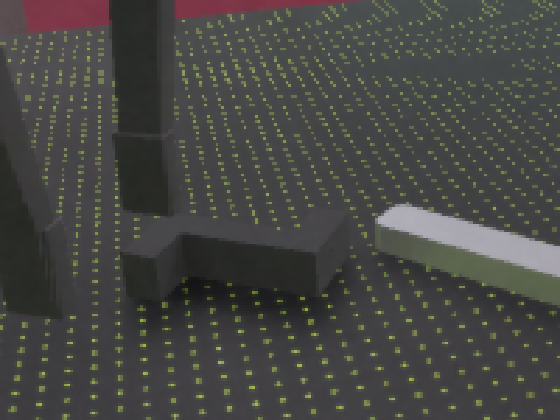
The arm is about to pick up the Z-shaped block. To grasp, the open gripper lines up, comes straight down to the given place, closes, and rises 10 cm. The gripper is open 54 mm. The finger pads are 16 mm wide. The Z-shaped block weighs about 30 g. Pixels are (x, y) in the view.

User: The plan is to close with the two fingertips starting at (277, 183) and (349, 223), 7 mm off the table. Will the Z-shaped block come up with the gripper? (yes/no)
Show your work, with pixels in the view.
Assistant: Way in: clear.
Between the pads: nothing. They close 9 mm to the side of it.
Answer: no
